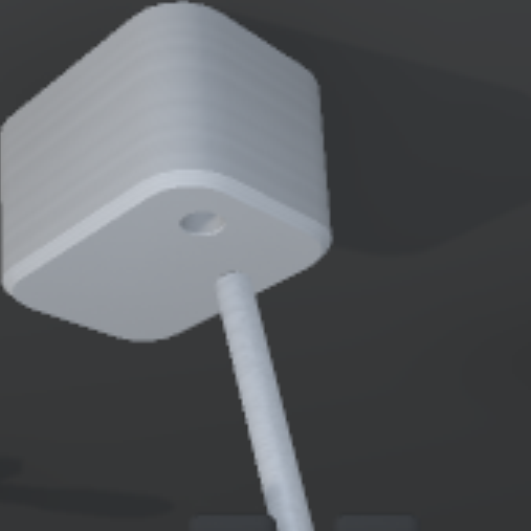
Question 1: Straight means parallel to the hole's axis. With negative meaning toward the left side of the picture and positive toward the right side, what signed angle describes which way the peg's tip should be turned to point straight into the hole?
+8.7°

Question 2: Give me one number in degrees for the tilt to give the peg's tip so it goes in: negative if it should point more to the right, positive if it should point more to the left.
-8.7°

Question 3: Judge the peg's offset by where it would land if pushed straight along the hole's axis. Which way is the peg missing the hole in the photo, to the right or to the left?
It's missing it to the right.

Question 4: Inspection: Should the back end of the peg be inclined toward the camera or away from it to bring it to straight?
The back end should be inclined 6.4° away from the camera.

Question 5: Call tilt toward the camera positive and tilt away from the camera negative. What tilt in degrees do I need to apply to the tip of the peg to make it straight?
+6.4°
